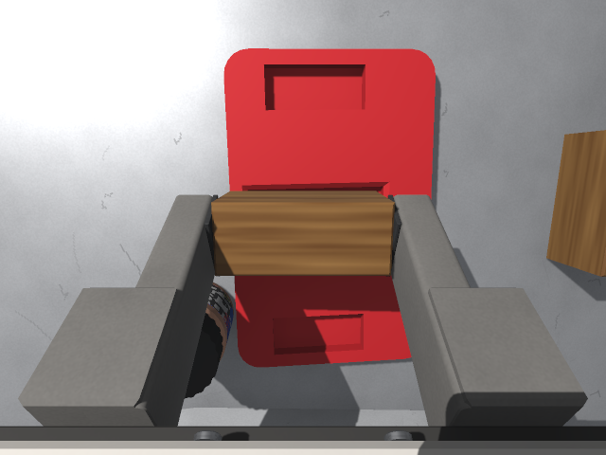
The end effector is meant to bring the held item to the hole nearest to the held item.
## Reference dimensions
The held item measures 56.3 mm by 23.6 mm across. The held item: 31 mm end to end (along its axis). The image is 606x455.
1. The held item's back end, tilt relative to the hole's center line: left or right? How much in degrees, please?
4° left

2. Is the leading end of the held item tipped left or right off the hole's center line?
right

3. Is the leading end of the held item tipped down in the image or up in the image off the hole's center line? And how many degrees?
3° up

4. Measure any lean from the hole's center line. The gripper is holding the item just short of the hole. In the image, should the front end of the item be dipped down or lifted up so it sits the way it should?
down

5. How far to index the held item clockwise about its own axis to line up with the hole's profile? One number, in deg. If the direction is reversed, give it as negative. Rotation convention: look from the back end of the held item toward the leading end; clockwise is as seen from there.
-1
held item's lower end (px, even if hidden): (303, 221)
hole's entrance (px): (317, 217)
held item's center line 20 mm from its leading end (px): (303, 232)
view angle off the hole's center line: 10°
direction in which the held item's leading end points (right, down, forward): [0.00, -0.21, 0.98]

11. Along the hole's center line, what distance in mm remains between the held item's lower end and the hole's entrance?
Can't tell exactly when looking along the axis: about 0 to 15 mm. A look from the side would help.
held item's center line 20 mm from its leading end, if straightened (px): (307, 229)
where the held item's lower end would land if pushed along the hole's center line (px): (301, 218)
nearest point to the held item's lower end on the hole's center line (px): (319, 220)
